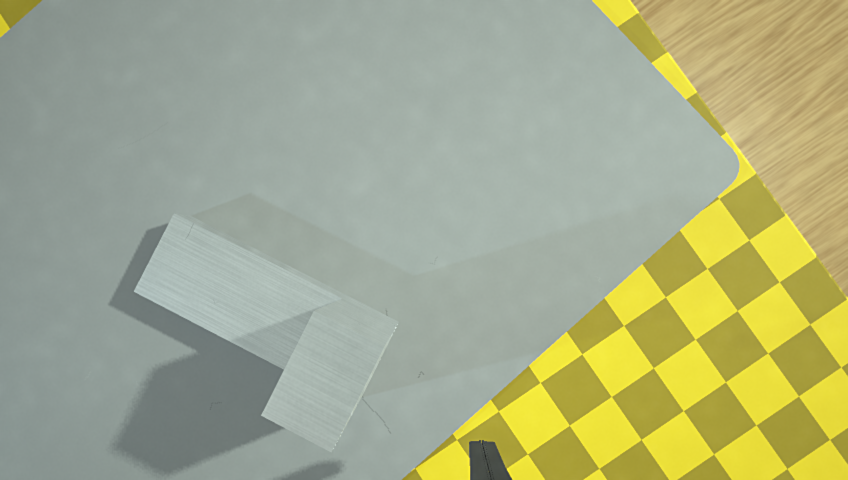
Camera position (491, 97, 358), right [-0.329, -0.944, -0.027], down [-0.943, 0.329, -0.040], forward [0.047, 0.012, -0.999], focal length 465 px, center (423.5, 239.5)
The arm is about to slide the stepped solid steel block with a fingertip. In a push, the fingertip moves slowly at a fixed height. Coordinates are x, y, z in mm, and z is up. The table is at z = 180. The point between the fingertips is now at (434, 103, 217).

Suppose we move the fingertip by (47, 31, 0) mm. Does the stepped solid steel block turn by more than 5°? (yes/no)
yes

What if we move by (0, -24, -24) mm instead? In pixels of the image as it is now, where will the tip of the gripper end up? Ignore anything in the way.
(539, 396)

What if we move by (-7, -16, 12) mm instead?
(551, 470)

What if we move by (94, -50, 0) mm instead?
(534, 96)

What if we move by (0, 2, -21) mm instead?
(469, 424)

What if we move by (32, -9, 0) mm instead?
(474, 334)
